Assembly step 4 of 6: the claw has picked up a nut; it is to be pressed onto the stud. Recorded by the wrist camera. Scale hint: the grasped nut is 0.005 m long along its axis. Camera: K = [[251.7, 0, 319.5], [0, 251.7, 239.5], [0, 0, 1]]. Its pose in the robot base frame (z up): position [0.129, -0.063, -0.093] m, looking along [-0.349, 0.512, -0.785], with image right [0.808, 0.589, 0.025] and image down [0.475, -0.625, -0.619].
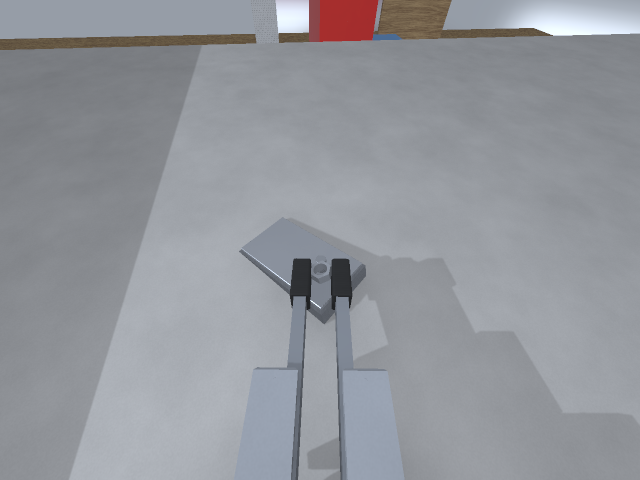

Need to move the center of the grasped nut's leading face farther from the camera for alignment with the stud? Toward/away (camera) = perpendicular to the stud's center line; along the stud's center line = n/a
Yes
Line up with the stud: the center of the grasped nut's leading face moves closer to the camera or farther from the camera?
Farther
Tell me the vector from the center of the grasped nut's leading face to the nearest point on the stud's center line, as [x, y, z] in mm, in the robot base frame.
[-7.7, 9.3, -1.1]
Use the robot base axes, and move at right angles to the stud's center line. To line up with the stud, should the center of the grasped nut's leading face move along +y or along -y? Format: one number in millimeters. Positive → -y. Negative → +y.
-9.3
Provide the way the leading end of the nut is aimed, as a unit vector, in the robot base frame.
[0.24, 0.06, -0.97]
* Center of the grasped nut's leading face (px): (322, 275)
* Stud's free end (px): (320, 259)
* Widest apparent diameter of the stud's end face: 11 px
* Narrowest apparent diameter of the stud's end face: 8 px
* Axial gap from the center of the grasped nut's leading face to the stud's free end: 1.9 mm
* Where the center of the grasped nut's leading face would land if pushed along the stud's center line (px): (322, 277)
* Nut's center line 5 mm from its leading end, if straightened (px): (321, 269)
